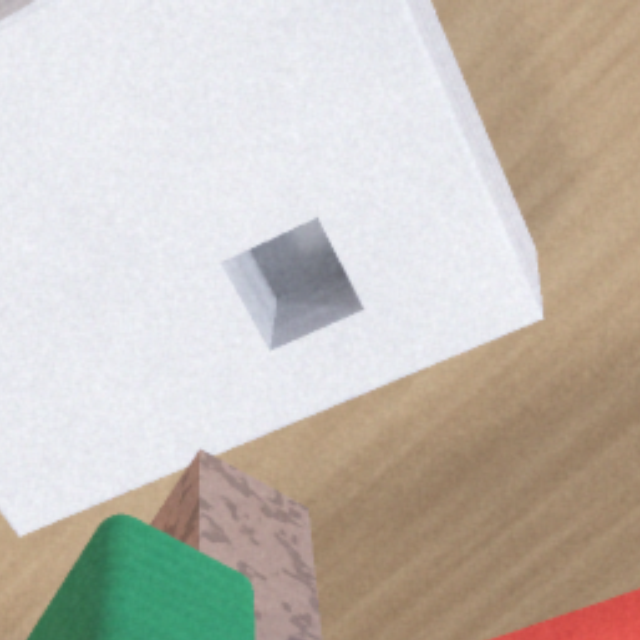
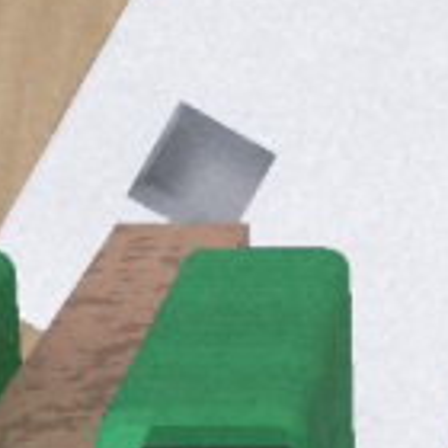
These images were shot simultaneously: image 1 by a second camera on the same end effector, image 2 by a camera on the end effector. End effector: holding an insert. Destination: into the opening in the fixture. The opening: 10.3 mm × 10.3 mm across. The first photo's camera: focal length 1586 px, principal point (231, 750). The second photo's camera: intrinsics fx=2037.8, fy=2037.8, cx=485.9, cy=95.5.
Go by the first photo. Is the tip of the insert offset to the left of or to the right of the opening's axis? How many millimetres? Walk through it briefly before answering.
Leading end at (221, 526), opening at (292, 286)
Gap along the axis ≈ 45.4 mm
Pushed straight in, it lands at (265, 244)
Its miss has a component of 32.6 px to the left
Scale that way ≈ 10.55 px/mm
Offset = 32.6 / 10.55 = 3.1 mm
Final answer: 3.1 mm left

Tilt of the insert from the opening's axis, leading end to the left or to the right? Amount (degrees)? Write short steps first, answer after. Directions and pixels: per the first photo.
Leading end at (221, 526)
10 mm back along its center line: (222, 599)
If it were straight, that would be at (208, 611)
The difference has a component of 12.8 px to the right
At about 14.62 px/mm, that's 12.8 / 14.62 = 0.9 mm
Its rear end leans asin(0.9 / 10) = 5° that way, so its leading end points to the left
Final answer: 5 degrees left

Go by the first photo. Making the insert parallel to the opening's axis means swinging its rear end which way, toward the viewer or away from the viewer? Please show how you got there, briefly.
If it were straight, the insert would be seen about 36° from end-on
It's seen about 29° from end-on
Its rear end leans 36 - 29 = 7° toward the viewer, so its leading end points away from the viewer
Final answer: Away

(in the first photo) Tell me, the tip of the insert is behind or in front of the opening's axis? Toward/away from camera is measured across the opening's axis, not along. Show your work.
Leading end at (221, 526), opening at (292, 286)
Gap along the axis ≈ 45.4 mm
Pushed straight in, it lands at (265, 244)
Its miss has a component of 37.7 px toward the viewer
Scale that way ≈ 9.9 px/mm
Offset = 37.7 / 9.9 = 3.8 mm
Final answer: In front

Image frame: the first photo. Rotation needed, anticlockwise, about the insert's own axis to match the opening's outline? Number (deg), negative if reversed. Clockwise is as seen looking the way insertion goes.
-30

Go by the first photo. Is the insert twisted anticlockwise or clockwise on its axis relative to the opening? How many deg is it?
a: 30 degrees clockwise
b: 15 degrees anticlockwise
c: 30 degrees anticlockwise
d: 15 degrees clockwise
c
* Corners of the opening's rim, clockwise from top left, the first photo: (220, 262), (317, 216), (364, 309), (269, 351)
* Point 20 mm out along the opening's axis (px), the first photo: (279, 396)
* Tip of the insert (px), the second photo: (185, 284)
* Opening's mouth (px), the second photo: (201, 175)
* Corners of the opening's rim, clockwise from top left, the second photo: (180, 99), (278, 155), (223, 251), (125, 196)
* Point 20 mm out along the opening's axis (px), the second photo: (171, 205)
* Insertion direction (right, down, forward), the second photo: [-0.02, -0.08, 1.00]
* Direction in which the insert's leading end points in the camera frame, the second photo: [0.01, -0.22, 0.97]
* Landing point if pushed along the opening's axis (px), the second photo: (249, 198)
